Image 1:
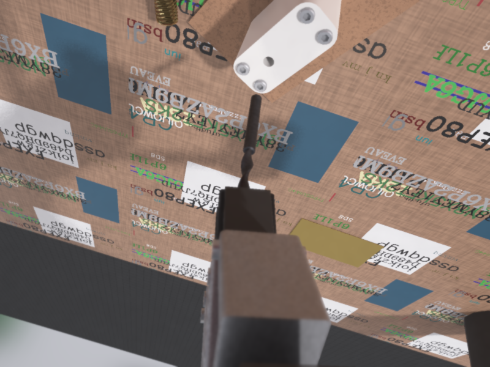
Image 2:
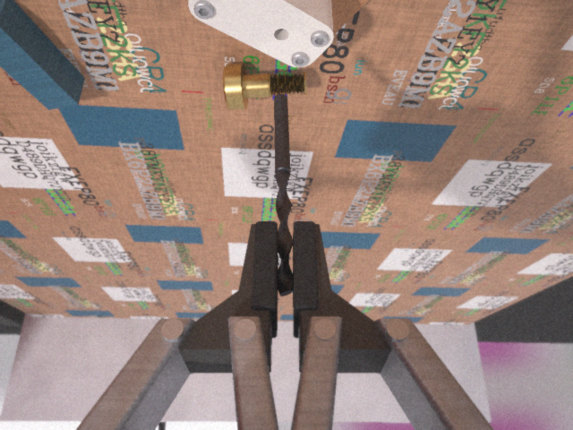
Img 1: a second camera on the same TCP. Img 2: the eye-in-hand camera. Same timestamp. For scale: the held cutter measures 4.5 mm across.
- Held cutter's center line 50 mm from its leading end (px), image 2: (284, 231)
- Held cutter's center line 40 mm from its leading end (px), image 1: (246, 172)
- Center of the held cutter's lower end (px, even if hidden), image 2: (280, 98)
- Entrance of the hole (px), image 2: (281, 34)

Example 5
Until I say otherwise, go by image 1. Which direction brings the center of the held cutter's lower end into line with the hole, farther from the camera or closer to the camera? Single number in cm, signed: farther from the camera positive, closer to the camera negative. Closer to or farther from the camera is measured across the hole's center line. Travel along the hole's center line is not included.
+0.01
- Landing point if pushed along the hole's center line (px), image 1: (268, 61)

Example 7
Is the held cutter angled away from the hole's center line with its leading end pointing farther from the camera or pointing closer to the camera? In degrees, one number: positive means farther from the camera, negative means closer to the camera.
-1

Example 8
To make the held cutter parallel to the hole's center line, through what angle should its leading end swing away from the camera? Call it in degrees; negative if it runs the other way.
+1

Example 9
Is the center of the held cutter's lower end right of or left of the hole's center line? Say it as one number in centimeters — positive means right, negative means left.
-0.02
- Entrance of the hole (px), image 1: (268, 61)
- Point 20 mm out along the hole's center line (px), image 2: (281, 78)
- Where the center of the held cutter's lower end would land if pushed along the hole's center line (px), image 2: (281, 35)

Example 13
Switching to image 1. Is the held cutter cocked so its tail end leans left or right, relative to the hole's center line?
Right
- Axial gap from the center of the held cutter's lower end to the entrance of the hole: 2.80 cm
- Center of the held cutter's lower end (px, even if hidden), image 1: (256, 97)
